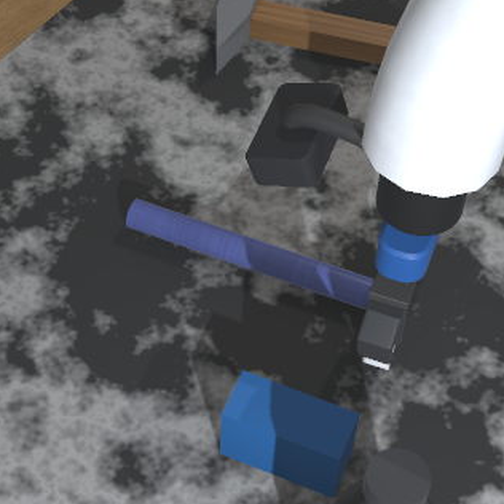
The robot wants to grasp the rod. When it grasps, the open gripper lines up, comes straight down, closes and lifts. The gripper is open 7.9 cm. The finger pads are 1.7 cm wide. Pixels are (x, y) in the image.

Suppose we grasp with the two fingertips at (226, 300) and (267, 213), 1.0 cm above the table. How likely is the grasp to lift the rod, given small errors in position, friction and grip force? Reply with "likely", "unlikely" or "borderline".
likely
